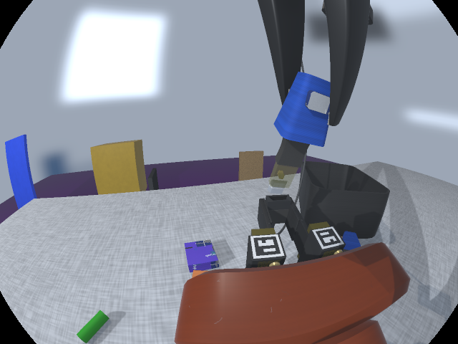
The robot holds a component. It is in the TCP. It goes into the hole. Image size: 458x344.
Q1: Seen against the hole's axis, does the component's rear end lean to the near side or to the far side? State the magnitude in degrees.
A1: 3 degrees to the near side

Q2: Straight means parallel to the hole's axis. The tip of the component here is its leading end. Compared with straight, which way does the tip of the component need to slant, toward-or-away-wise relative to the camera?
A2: Toward the camera

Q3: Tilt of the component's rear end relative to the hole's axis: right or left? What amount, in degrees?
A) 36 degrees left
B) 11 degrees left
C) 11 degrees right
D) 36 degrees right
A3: C

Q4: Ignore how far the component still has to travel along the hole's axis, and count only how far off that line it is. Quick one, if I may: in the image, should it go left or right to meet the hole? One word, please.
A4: right

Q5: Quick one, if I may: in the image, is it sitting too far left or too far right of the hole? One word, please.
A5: left
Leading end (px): (275, 192)
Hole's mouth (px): (278, 198)
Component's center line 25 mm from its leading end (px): (286, 165)
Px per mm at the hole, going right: 1.3
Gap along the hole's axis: 4 mm
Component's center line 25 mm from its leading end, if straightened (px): (280, 162)
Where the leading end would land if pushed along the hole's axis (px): (274, 196)
